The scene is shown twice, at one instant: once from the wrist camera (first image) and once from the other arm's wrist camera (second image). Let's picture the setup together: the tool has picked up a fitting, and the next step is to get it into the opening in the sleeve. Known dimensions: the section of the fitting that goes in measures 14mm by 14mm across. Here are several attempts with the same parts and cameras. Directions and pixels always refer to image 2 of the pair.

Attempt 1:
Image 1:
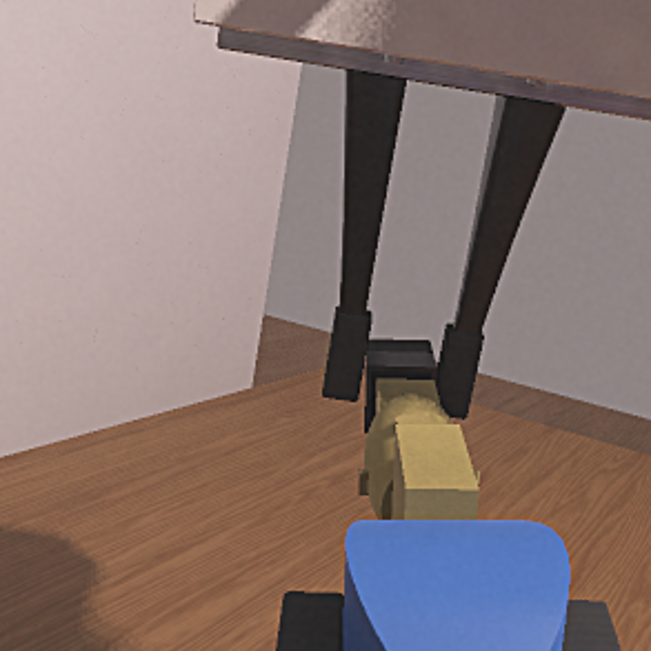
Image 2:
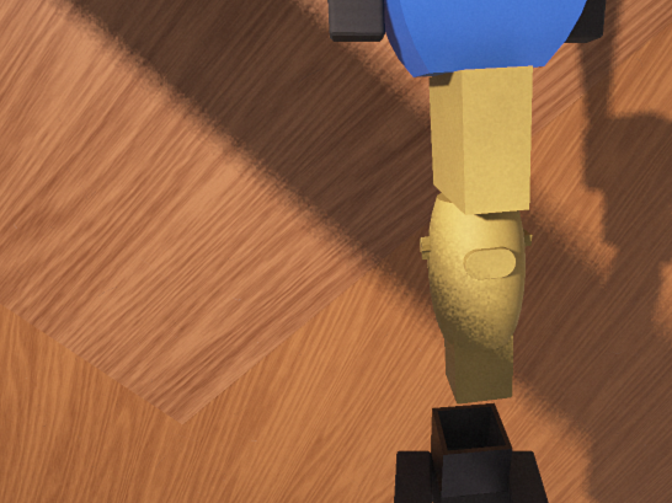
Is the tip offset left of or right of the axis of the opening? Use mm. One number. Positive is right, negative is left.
1
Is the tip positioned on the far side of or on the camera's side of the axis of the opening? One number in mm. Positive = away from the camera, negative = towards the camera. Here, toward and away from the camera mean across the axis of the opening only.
-4
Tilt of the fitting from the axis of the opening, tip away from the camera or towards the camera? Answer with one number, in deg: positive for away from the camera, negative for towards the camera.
-7
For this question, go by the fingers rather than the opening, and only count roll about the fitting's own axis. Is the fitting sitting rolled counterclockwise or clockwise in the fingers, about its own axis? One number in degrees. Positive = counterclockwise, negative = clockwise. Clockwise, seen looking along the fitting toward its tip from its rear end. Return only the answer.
0
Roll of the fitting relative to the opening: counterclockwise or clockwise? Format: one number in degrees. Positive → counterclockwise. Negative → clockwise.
0
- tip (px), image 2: [477, 387]
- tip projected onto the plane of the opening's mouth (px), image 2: [473, 438]

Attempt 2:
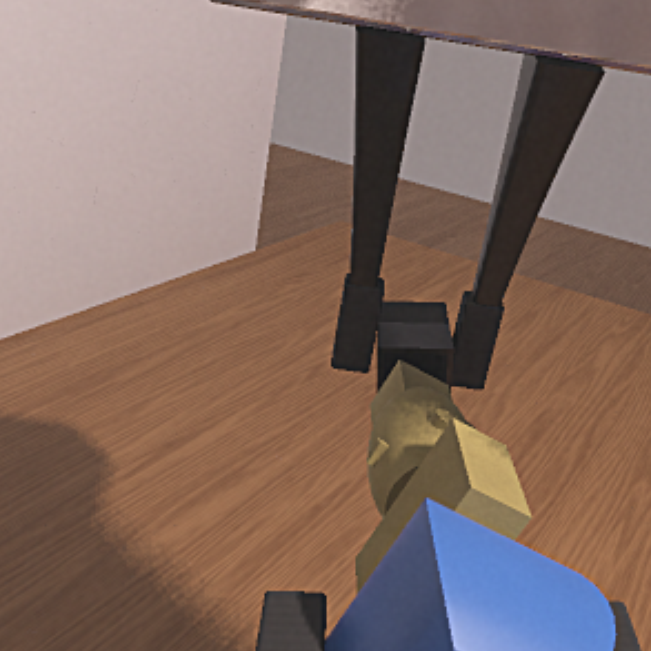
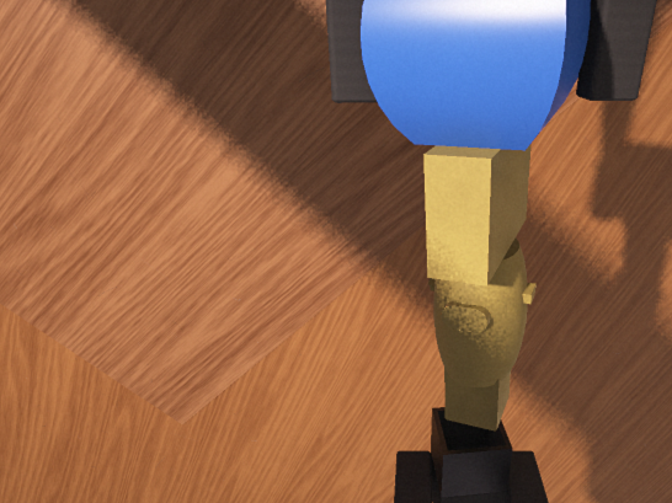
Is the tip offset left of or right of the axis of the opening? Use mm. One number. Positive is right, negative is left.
2
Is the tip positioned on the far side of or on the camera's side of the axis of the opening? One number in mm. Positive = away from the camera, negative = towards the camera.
1
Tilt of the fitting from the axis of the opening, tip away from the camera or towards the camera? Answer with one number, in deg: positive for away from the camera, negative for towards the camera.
1
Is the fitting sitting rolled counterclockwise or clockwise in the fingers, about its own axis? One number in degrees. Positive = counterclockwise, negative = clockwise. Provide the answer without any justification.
-29
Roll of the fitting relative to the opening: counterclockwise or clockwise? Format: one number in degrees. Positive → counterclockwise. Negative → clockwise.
-29
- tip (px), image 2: [477, 409]
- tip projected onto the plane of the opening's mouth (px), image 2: [476, 426]

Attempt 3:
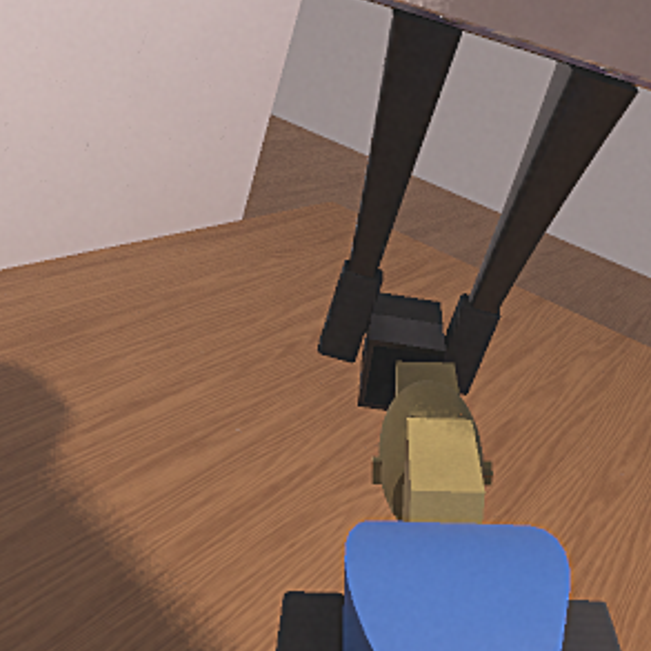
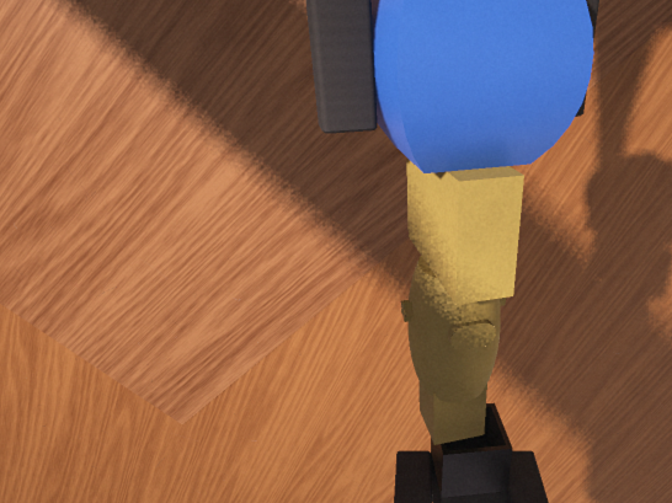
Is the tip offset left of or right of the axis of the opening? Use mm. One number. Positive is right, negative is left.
-6
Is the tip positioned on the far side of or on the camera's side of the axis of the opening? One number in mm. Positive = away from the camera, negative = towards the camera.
-1
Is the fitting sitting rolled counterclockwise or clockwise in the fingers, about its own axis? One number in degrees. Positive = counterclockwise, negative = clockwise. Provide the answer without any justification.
0
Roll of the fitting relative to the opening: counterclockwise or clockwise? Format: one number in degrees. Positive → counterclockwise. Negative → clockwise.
8
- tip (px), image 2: [450, 423]
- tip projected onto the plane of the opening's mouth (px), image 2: [450, 429]

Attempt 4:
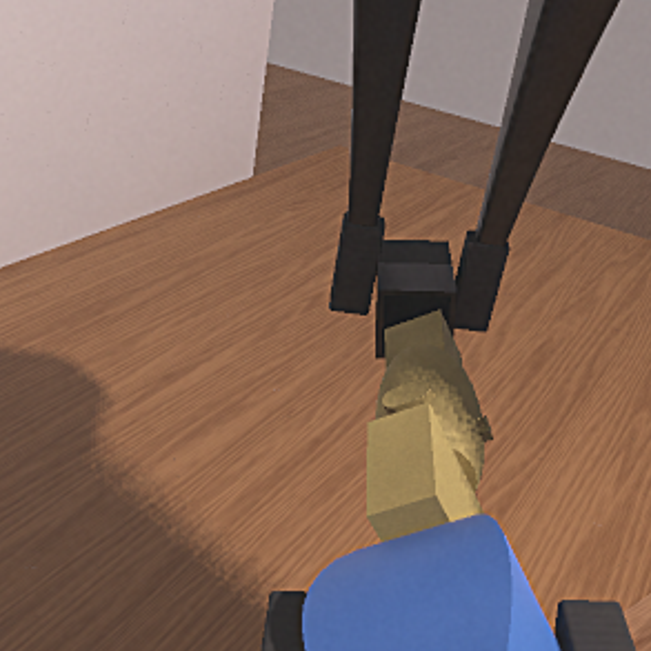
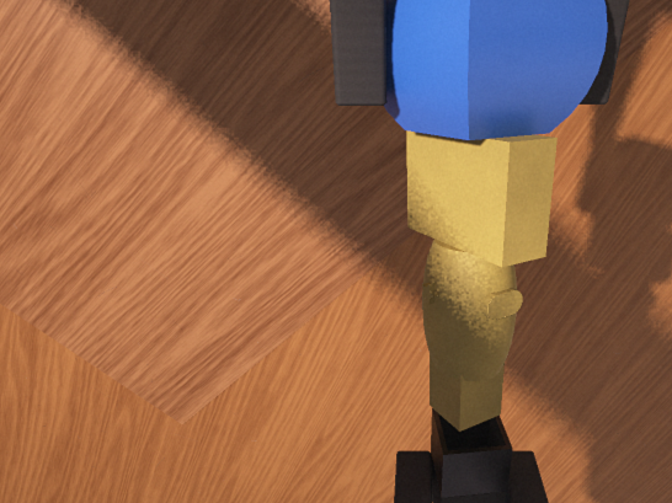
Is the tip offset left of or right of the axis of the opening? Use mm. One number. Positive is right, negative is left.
-2
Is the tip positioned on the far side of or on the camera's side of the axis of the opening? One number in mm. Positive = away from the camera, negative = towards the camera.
1
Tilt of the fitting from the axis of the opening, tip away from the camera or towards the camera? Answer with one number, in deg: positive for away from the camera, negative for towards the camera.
-6
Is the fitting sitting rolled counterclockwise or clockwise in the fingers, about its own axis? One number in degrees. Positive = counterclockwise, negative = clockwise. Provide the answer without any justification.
25
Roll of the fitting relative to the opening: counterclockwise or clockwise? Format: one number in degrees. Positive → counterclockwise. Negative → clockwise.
25
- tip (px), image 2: [464, 411]
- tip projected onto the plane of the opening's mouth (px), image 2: [463, 424]

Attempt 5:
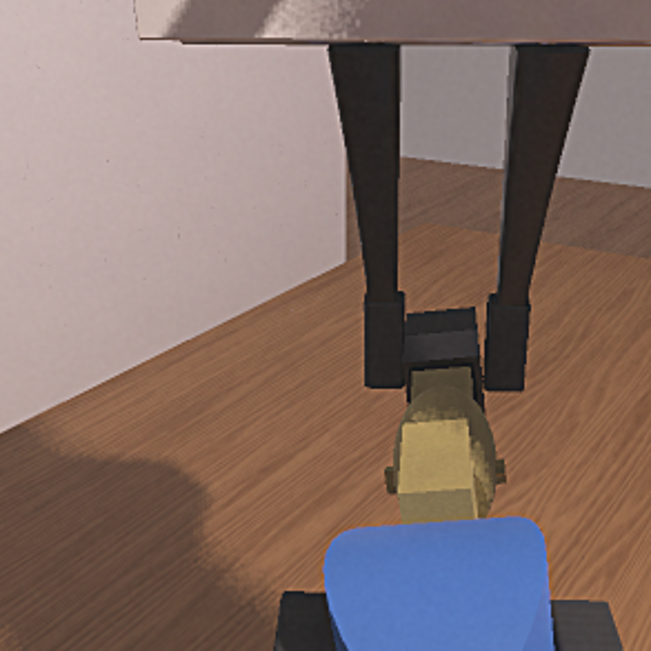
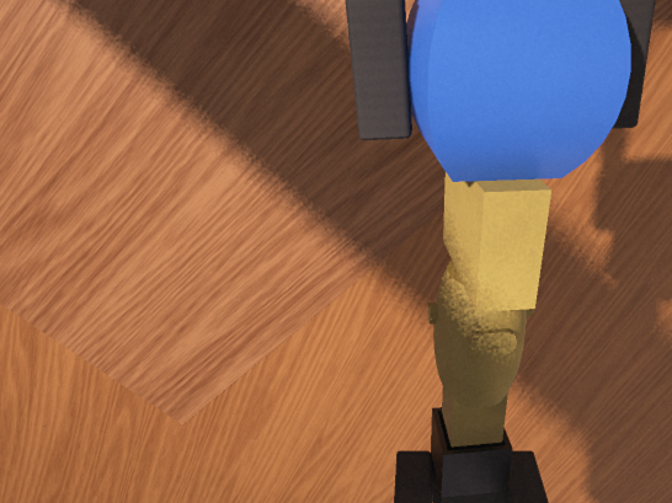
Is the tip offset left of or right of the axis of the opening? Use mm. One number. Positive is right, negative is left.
0
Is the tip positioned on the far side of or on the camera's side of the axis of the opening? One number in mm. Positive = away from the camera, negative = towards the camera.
0
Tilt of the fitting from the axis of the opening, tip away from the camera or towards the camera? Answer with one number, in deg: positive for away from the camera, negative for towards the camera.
0
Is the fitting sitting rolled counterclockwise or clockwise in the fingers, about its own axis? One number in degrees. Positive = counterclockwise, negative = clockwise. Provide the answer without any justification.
9
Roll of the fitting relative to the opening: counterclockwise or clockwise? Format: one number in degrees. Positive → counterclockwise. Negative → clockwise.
0
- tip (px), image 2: [470, 427]
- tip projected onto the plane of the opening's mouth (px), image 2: [470, 428]
